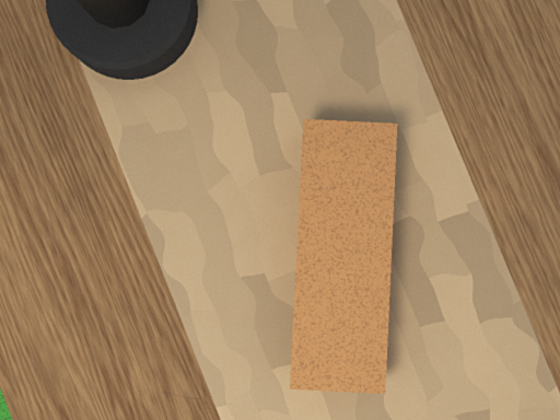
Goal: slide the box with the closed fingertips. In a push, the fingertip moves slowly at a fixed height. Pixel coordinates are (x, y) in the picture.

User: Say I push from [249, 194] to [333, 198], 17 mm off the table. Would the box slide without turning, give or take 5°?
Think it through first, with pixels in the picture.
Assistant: In the picture, it goes mostly right.
The center of mass is at [343, 255].
The push's line passes above the center of mass.
Pushing right, above the center of mass, turns it clockwise.
Answer: No.
